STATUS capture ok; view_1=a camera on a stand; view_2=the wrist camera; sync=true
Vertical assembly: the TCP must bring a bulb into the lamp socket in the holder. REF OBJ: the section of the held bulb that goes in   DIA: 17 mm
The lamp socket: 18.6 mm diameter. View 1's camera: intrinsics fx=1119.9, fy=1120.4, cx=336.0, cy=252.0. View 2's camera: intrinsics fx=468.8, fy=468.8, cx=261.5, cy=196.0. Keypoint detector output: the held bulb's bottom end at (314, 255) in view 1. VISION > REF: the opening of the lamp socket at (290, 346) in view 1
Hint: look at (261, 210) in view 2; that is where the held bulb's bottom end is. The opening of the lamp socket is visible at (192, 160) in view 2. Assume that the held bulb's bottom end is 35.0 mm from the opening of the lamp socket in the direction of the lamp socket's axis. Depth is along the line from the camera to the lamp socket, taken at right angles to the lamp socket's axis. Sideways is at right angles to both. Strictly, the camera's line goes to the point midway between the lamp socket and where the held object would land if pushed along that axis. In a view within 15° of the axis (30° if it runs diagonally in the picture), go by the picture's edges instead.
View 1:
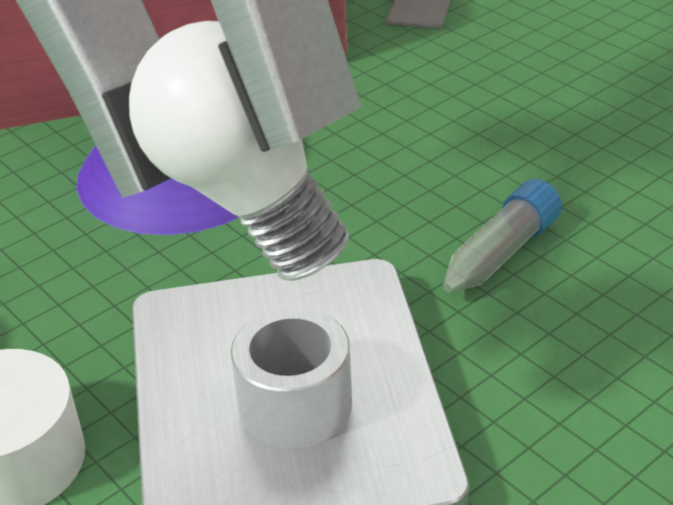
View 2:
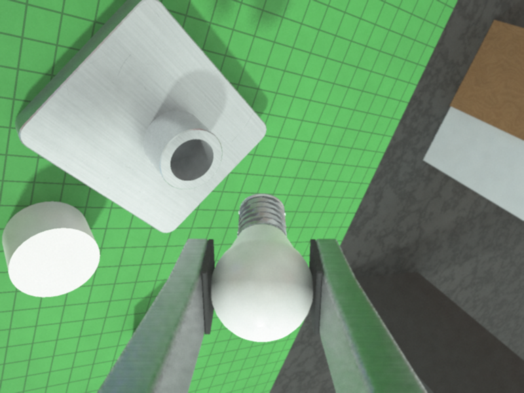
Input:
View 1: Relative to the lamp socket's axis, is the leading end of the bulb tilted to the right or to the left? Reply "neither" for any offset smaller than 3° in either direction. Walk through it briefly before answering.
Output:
Leading end at (314, 255)
50 mm back along its center line: (171, 44)
If it were straight, that would be at (300, 28)
The difference has a component of 131.8 px to the left
At about 5.71 px/mm, that's 131.8 / 5.71 = 23.1 mm
Its tail end leans asin(23.1 / 50) = 28° that way, so its leading end points to the right
Final answer: Right
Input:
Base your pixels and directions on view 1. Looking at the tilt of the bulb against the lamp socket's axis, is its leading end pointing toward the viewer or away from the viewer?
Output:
Toward
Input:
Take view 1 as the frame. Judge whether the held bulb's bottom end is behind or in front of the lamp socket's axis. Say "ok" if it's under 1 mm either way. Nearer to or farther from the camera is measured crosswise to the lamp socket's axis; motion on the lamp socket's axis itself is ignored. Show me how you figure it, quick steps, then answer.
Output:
View 1: leading end at (314, 255), lamp socket at (290, 346)
View 2: leading end at (261, 210), lamp socket at (192, 160)
Let g be the gap along the axis, d the offset away from view 1's camera, and s the offset to the right in view 1
s ≈ 6.7 mm
In view 1 it looks 17.5 mm out along the axis: 0.72 g + 0.69 d - 0.01 s = 17.5
In view 2 it looks 29.8 mm out along the axis: 0.6 g - 0.8 d = 29.8
Solving: g = 35.0 mm, d = -11.0 mm
Final answer: In front
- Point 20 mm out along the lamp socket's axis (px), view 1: (284, 279)
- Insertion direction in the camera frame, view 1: [0.04, 0.77, 0.63]
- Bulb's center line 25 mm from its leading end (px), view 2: (261, 260)
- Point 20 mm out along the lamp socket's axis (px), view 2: (214, 185)
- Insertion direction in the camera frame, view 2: [-0.51, -0.51, 0.70]
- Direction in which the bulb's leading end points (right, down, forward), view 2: [0.00, -0.63, 0.78]
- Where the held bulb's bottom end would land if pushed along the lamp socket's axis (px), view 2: (219, 165)
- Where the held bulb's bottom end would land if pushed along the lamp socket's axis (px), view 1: (322, 379)
